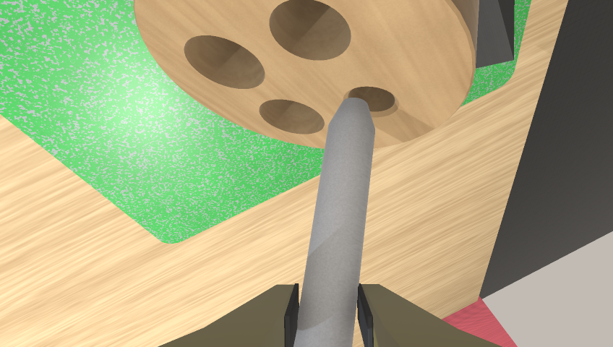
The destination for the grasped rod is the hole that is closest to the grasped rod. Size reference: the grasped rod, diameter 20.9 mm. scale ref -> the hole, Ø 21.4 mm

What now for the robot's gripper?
Swing the grasped rod's back end 3° left, pivoting on its tip. Move the grasped rod 6.9 mm right. Then slide it straight in.
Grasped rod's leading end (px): [354, 104]
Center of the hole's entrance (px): [370, 103]
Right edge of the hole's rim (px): [394, 106]
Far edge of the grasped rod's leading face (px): [353, 111]
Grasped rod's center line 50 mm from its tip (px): [340, 209]
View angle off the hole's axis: 58°
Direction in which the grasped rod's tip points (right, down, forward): [0.16, -0.93, 0.34]
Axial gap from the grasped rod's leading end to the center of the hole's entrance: 2.2 mm
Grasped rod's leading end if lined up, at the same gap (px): [369, 107]
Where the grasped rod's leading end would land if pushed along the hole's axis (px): [355, 100]
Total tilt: 3°
